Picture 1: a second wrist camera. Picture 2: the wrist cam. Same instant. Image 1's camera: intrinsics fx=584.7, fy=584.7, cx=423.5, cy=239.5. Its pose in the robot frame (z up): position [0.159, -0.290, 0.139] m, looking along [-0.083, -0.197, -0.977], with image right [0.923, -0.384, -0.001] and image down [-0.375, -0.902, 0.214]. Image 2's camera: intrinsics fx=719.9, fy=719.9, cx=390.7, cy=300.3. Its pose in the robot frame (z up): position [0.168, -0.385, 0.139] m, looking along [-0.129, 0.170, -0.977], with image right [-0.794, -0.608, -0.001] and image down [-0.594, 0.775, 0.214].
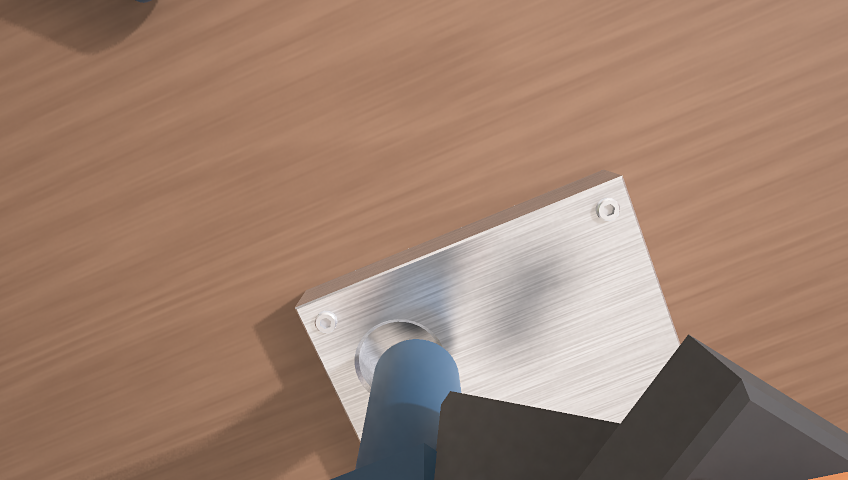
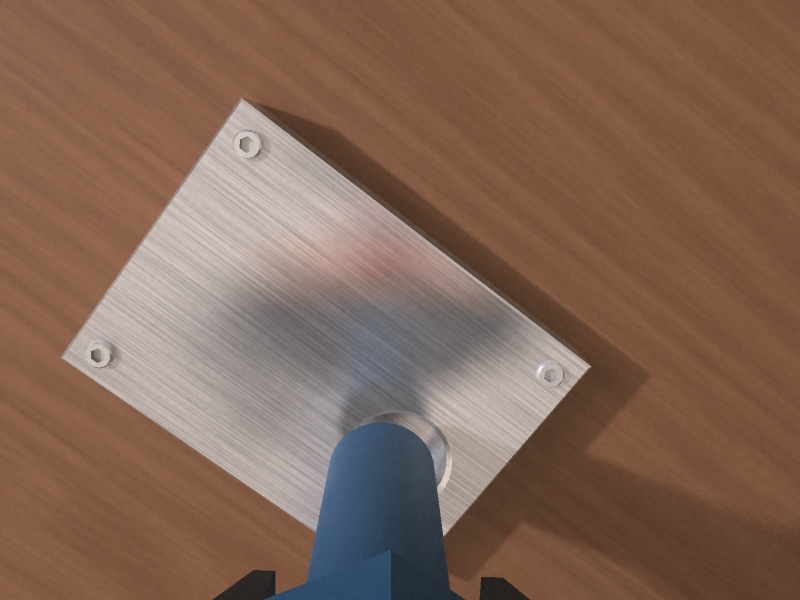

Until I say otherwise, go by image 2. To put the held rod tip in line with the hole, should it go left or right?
Right

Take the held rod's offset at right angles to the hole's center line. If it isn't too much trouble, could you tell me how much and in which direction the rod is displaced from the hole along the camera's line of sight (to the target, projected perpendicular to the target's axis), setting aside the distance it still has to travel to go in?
3 mm toward the camera

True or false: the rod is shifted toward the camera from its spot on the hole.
True
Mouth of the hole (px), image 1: [400, 362]
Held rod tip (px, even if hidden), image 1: [416, 375]
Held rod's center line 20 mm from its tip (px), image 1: [415, 423]
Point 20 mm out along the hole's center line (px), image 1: [395, 405]
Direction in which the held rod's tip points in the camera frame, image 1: [0.00, -0.21, 0.98]
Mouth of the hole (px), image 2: [396, 462]
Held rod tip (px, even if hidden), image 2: [381, 467]
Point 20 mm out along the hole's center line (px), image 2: [396, 517]
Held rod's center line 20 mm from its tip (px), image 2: [379, 526]
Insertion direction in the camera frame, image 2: [0.00, -0.21, 0.98]
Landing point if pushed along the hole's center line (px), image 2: [382, 447]
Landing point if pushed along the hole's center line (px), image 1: [417, 359]

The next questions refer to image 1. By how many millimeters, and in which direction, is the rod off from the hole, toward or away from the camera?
1 mm toward the camera

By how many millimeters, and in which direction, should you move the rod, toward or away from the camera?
1 mm away from the camera
